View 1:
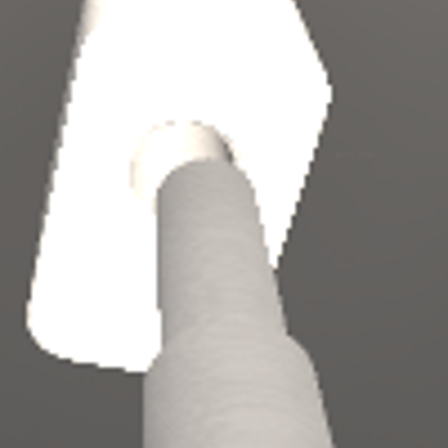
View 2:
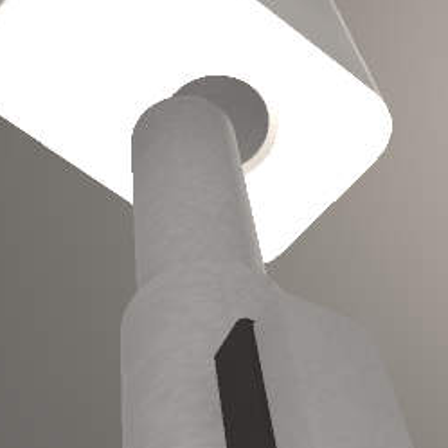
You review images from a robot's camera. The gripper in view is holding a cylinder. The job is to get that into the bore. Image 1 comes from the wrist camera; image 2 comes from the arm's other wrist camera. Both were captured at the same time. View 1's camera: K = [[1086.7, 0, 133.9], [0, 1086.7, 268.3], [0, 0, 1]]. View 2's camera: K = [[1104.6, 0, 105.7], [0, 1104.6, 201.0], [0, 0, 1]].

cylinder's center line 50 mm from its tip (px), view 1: (223, 342)
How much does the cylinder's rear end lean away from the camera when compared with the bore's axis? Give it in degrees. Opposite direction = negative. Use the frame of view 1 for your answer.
0
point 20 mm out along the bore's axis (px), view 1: (187, 225)
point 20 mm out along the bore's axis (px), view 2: (224, 178)
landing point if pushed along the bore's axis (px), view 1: (205, 200)
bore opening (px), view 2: (215, 128)
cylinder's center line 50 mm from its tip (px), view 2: (201, 283)
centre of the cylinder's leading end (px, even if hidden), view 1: (205, 200)
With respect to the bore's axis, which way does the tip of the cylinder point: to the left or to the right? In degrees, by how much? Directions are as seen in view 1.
0°
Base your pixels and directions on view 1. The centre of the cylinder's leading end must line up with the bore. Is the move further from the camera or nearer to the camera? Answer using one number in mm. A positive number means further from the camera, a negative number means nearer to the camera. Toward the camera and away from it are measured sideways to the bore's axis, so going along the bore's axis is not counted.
-5
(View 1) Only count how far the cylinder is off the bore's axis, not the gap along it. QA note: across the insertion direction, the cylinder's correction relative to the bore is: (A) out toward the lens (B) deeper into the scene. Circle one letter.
A
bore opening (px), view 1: (182, 177)
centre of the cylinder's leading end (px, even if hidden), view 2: (182, 138)
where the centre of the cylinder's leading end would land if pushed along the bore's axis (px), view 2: (182, 137)
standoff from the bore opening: 0 mm
